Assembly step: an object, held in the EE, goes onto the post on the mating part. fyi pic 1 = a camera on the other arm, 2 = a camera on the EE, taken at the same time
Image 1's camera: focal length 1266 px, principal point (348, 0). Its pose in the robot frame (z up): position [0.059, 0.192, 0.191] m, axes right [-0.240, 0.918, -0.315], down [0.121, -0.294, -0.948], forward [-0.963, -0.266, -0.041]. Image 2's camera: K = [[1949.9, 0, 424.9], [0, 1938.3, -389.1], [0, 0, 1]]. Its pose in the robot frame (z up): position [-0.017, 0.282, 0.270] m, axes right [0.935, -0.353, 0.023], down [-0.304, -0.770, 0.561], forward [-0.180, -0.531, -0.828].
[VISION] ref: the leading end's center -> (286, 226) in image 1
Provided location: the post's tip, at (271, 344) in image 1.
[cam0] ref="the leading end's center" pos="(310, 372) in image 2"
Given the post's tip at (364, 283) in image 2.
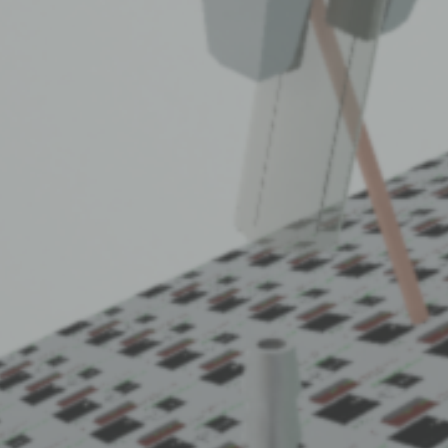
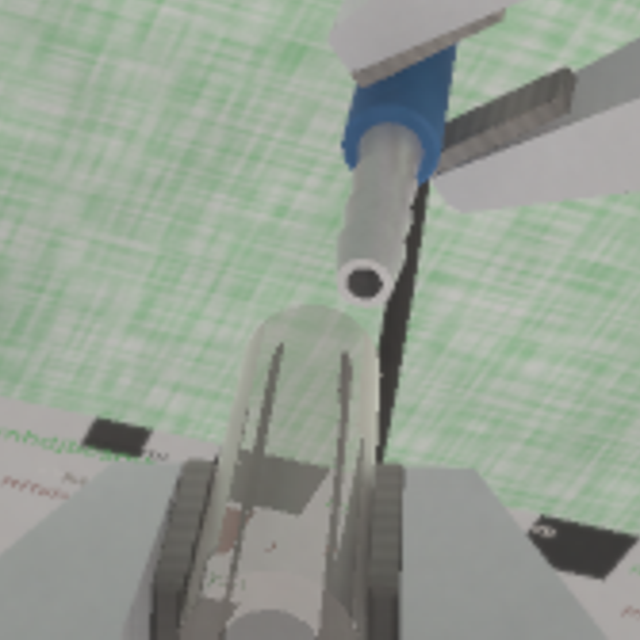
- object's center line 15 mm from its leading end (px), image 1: (307, 112)
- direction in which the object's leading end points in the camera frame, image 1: [-0.17, 0.92, 0.34]
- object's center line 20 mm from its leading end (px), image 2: (296, 471)
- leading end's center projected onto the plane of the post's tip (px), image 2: (331, 282)
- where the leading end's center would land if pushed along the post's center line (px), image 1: (287, 335)

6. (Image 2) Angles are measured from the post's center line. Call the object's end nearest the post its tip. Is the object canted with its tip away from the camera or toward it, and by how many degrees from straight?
Tip away from the camera, 17°

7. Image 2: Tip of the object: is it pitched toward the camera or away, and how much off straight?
Away, 17°

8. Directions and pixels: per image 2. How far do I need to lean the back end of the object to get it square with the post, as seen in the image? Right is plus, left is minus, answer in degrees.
-2°

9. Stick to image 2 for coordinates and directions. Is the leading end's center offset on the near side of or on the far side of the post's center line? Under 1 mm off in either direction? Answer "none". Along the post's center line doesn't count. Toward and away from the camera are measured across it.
none

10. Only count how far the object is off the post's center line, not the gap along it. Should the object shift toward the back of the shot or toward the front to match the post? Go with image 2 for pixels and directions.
Toward the front
